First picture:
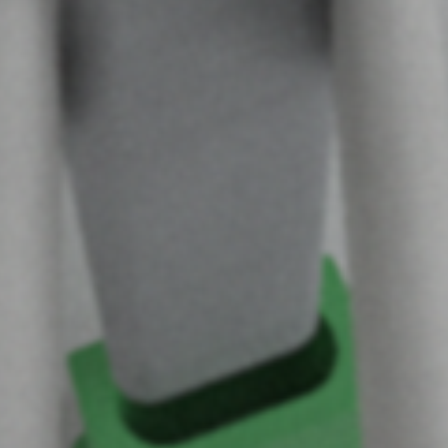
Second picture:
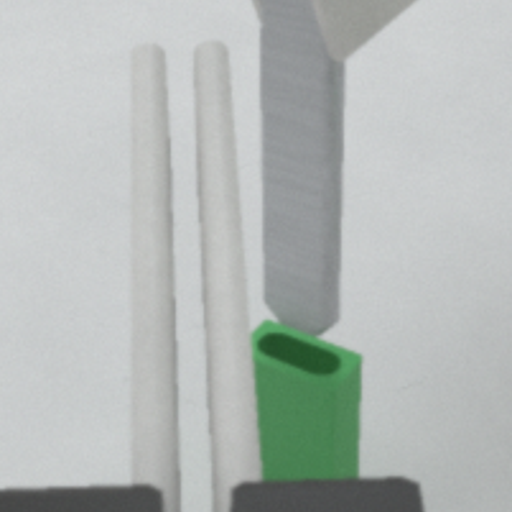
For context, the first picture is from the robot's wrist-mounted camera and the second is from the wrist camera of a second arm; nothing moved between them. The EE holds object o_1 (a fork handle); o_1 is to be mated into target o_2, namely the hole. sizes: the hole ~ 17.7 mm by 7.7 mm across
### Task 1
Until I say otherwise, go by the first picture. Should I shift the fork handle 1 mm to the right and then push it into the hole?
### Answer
Yes. It's already straight, so go ahead.
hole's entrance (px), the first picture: (226, 374)
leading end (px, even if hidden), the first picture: (214, 350)
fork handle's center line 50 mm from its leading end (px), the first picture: (201, 131)
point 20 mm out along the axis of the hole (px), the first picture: (224, 305)
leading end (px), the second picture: (301, 325)
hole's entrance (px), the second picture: (298, 353)
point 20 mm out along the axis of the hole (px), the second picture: (298, 269)
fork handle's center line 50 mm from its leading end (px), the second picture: (301, 91)
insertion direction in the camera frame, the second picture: [0.07, 0.87, 0.49]
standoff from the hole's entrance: 7 mm
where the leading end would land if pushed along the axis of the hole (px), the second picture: (301, 355)
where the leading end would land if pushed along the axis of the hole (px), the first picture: (215, 374)
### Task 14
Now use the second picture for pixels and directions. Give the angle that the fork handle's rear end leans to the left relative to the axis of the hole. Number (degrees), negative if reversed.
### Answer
0
